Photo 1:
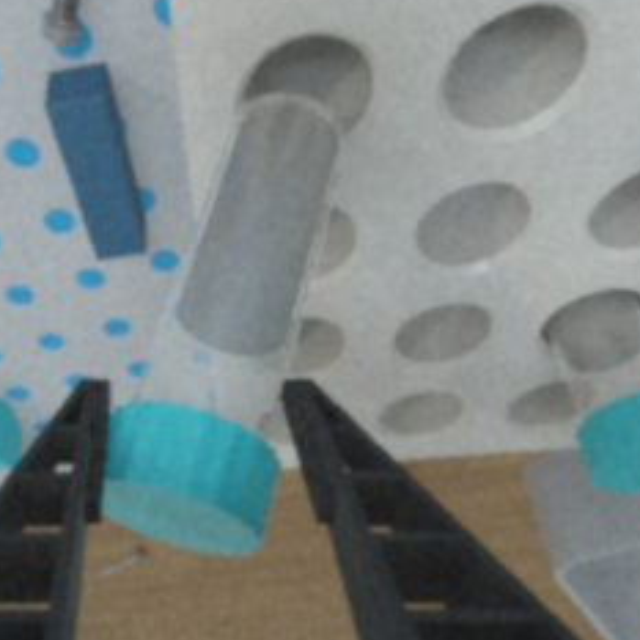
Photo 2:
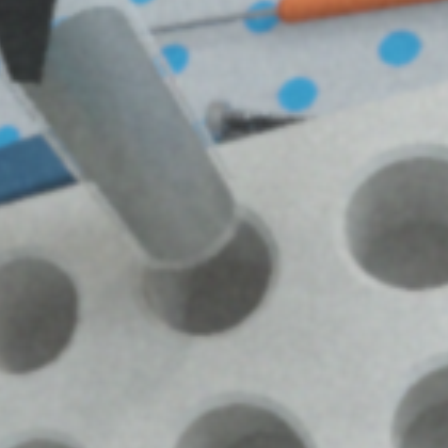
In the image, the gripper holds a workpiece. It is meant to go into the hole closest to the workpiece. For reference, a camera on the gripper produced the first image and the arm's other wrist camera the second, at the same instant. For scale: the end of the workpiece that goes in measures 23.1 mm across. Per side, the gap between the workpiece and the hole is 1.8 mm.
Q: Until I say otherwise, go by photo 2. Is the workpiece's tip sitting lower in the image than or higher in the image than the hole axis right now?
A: higher
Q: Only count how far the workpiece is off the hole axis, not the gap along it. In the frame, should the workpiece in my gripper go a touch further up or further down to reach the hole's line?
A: down
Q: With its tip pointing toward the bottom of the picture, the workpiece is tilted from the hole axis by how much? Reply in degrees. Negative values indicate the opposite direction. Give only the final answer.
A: +18
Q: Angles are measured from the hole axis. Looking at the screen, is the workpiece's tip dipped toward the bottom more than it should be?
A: Yes
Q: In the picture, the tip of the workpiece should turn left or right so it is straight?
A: left
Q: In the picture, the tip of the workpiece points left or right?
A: right
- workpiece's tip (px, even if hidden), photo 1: [289, 136]
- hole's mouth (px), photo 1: [308, 103]
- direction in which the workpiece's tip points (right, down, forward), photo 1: [0.30, -0.87, 0.39]
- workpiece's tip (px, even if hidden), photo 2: [189, 223]
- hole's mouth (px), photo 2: [202, 269]
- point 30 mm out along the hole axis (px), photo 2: [160, 212]
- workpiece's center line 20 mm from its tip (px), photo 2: [142, 155]
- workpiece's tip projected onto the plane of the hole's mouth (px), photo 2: [203, 244]
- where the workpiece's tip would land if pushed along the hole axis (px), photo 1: [283, 102]
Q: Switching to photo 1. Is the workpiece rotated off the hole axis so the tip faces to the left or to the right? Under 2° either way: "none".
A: right
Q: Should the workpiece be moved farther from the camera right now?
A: Yes
